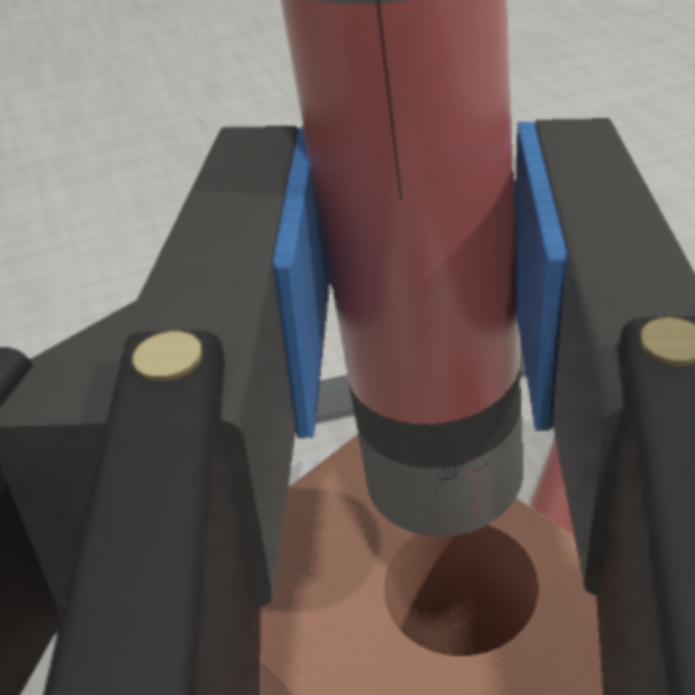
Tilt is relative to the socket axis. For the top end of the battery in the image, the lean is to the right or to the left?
left
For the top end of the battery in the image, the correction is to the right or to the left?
right
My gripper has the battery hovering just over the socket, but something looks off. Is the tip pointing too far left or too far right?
Too far right.
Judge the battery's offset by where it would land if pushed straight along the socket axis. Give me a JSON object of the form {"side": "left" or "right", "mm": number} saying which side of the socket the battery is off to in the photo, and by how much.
{"side": "left", "mm": 1.7}
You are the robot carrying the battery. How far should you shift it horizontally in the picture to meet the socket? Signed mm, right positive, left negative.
+1.7 mm
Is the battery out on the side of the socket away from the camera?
Yes
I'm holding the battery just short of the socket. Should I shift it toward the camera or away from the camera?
I should shift it toward the camera.
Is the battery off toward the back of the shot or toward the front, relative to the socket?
Toward the back
